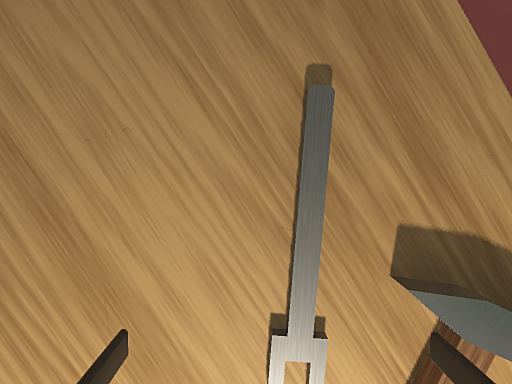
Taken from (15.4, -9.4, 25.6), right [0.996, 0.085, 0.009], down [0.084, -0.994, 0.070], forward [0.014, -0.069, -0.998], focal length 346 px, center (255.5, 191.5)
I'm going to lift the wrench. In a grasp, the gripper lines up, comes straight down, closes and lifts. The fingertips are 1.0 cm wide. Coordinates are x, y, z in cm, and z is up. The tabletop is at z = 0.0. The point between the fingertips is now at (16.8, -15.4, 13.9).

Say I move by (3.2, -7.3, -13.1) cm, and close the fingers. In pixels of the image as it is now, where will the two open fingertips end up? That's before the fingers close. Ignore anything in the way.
(229, 352) and (370, 353)

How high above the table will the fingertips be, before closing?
0.8 cm

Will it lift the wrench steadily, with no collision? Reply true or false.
false

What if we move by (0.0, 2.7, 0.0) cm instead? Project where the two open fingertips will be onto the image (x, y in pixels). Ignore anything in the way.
(133, 265) and (438, 268)

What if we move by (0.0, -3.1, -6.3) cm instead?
(167, 339) and (362, 340)

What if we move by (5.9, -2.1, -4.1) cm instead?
(283, 351) and (503, 353)

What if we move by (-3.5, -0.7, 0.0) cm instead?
(28, 353) and (329, 355)
